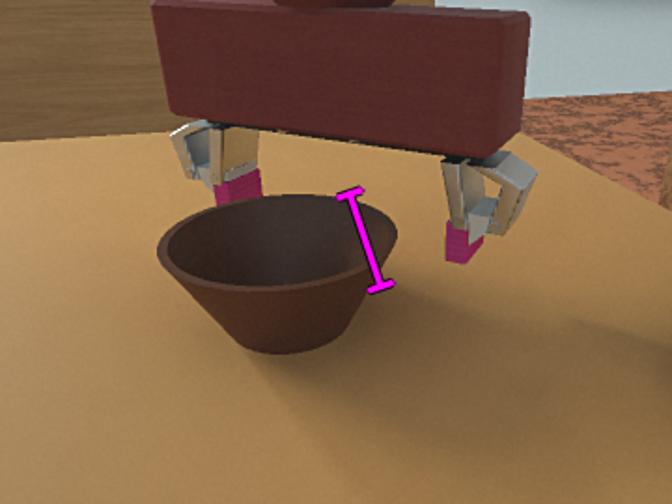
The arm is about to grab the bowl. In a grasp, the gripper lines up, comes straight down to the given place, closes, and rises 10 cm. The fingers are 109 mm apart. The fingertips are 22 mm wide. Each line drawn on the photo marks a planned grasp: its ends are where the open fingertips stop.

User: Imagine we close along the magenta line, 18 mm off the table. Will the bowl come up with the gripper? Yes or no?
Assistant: No
